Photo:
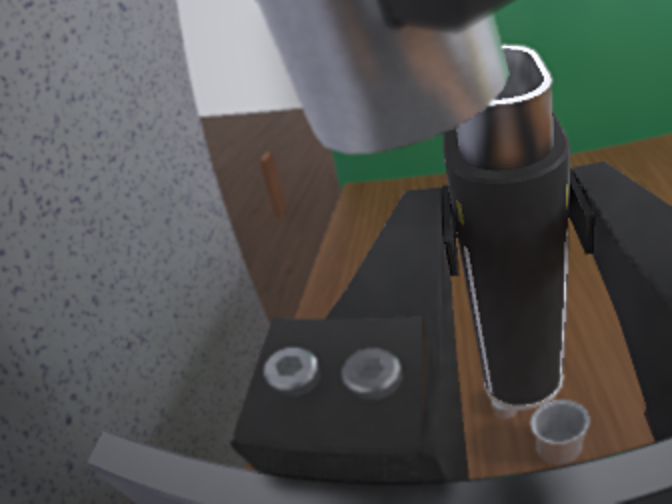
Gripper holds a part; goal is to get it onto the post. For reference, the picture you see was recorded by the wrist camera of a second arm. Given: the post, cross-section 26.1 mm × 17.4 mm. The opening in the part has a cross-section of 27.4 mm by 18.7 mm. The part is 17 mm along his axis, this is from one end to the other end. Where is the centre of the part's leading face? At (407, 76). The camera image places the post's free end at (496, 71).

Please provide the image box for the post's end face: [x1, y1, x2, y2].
[448, 45, 550, 104]
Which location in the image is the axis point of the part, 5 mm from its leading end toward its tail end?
(393, 36)
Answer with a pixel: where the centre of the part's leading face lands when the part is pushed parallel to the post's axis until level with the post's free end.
(425, 174)
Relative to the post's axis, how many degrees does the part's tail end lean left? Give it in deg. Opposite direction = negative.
10
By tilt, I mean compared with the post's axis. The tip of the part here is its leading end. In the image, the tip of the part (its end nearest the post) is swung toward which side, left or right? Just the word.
right
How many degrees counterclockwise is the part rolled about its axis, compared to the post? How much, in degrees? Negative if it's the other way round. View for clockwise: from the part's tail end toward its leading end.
6
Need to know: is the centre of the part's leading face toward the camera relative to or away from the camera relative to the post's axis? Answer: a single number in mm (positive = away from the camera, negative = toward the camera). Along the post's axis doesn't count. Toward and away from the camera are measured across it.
-29
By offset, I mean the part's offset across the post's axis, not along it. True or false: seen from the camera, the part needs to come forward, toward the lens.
False
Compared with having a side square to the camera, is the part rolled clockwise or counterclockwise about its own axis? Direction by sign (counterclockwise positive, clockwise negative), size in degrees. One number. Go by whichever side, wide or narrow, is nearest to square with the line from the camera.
-5
